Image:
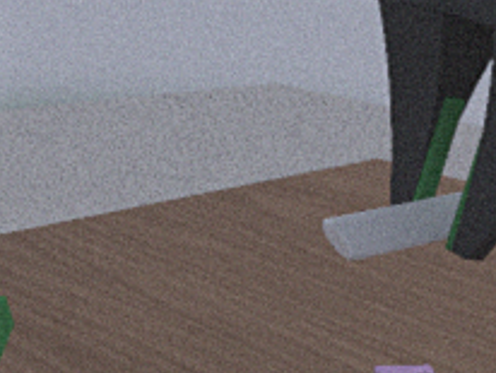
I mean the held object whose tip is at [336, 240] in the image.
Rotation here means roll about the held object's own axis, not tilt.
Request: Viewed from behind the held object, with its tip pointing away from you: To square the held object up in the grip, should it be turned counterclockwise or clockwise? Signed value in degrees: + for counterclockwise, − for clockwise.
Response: -17
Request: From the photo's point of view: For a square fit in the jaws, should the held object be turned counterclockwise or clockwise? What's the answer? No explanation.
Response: Counterclockwise
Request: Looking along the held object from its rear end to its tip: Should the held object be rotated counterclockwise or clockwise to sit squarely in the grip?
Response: Clockwise
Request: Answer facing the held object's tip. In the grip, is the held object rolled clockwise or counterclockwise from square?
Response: Clockwise
